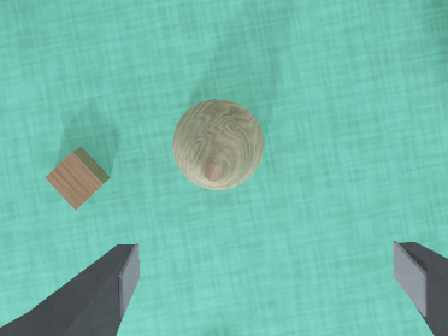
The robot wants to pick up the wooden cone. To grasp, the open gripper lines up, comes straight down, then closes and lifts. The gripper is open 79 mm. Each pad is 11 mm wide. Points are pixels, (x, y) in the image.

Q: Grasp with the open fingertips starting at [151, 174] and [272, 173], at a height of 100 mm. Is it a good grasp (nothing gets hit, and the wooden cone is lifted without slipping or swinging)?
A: No.
